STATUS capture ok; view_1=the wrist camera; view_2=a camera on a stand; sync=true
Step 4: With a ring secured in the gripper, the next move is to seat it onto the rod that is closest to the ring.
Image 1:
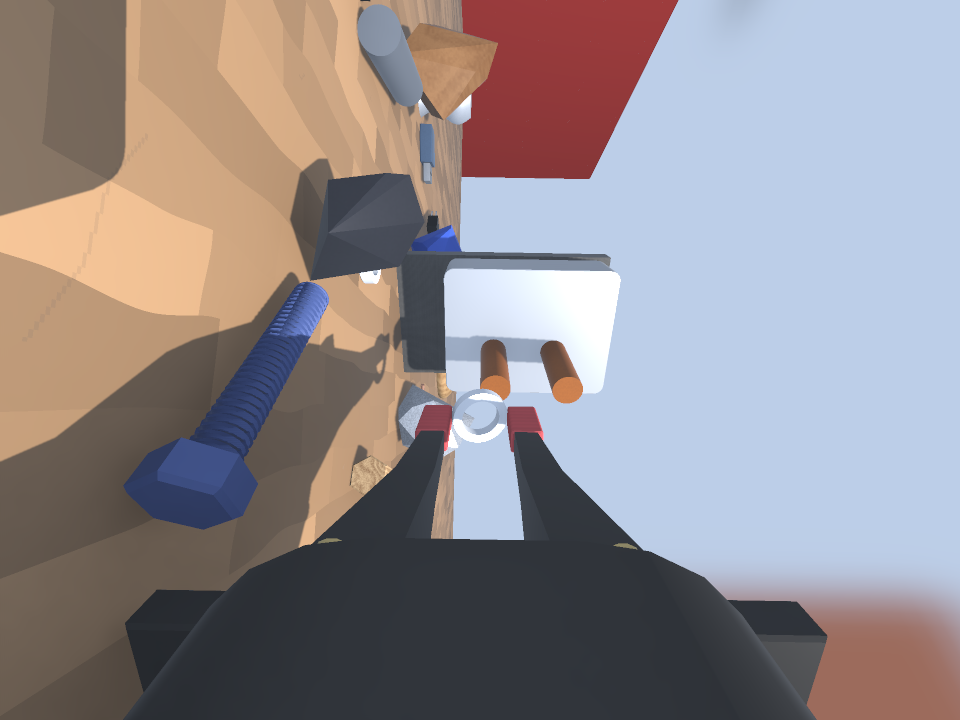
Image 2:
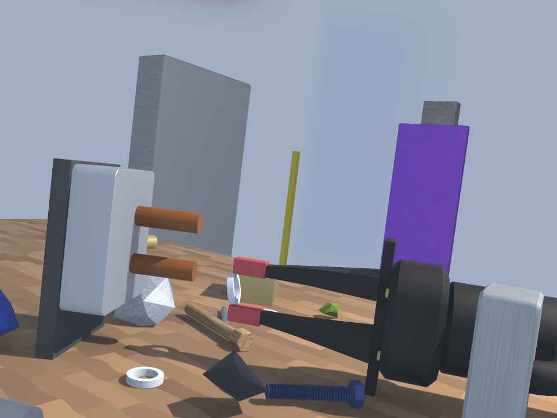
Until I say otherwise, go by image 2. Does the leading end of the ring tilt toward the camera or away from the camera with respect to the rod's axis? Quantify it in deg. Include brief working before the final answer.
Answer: If it were straight, the ring would be seen about 82° from end-on
It's seen about 76° from end-on
Its back end leans 82 - 76 = 6° toward the camera, so its leading end points away from the camera
Answer: Away, 6°
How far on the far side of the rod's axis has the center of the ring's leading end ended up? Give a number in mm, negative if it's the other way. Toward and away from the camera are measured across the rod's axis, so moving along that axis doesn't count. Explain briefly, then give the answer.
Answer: Image 2: leading end at [230, 288], rod at [194, 271]
Image 1: leading end at [478, 412], rod at [495, 389]
Let g be the gap along the axis, d the offset away from image 2's camera, and s the offset downward in image 2
s ≈ 7.4 mm
In image 2 it looks 23.2 mm out along the axis: 0.98 g + 0.22 d = 23.2
In image 1 it looks 8.1 mm out along the axis: 0.49 g + 0.84 d - 0.25 s = 8.1
Solving: g = 24.2 mm, d = -2.3 mm
Answer: -2.3
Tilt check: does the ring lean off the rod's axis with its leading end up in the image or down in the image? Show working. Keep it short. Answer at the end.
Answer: Leading end at [230, 288]
10 mm back along its center line: [246, 287]
If it were straight, that would be at [246, 290]
The difference has a component of 3.3 px up in the image
At about 1.66 px/mm, that's 3.3 / 1.66 = 2.0 mm
Its back end leans asin(2.0 / 10) = 12° that way, so its leading end points down in the image
Answer: Down
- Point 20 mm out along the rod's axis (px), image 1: [496, 415]
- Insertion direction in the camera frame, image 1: [0.01, -0.42, 0.91]
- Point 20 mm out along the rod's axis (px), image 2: [226, 275]
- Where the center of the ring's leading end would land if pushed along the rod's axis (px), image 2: [191, 283]
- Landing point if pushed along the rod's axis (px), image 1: [479, 380]
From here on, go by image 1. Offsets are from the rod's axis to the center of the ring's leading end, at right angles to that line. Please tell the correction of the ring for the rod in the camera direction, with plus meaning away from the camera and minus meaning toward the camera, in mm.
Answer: +4.0 mm
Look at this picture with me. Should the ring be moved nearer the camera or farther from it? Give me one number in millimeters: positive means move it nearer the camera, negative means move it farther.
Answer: -4.0 mm
